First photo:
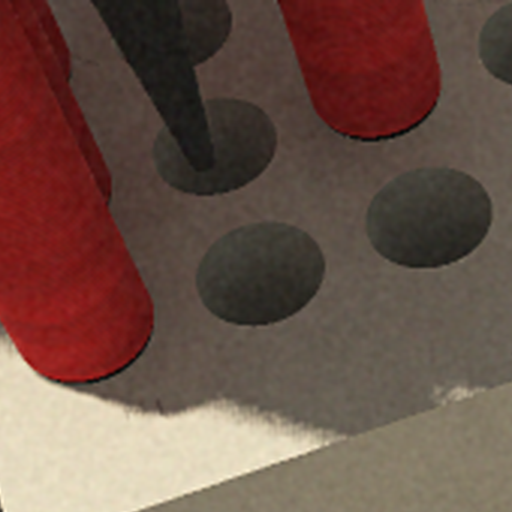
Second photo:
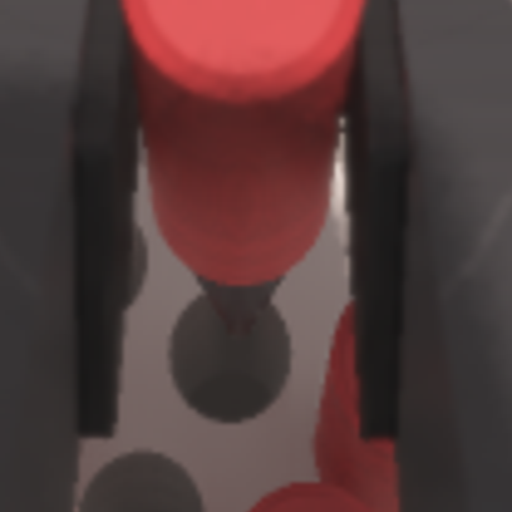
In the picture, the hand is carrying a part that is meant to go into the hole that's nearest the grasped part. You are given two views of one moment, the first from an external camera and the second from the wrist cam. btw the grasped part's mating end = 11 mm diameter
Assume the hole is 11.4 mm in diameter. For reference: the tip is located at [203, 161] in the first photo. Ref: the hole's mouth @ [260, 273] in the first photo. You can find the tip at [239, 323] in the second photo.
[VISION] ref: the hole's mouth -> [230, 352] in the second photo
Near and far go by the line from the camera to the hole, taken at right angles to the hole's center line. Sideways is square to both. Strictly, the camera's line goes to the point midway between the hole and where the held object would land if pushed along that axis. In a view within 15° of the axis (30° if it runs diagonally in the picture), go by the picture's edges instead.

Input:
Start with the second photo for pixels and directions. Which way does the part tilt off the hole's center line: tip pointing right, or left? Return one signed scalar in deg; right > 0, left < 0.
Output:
0
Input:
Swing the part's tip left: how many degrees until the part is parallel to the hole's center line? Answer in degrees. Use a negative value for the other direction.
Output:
0
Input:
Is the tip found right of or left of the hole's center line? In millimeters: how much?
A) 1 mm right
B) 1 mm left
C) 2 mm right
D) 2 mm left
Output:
A
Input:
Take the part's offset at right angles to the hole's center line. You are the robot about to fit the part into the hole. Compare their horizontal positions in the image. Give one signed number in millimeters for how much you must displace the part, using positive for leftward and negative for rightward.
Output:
+1 mm
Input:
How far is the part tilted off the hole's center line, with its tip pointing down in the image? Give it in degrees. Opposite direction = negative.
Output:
0
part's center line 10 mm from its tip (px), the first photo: [168, 76]
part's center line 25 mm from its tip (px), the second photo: [239, 253]
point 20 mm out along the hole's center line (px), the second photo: [229, 305]
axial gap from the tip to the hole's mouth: 15 mm
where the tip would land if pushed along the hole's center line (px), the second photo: [238, 358]
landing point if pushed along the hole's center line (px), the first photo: [250, 276]
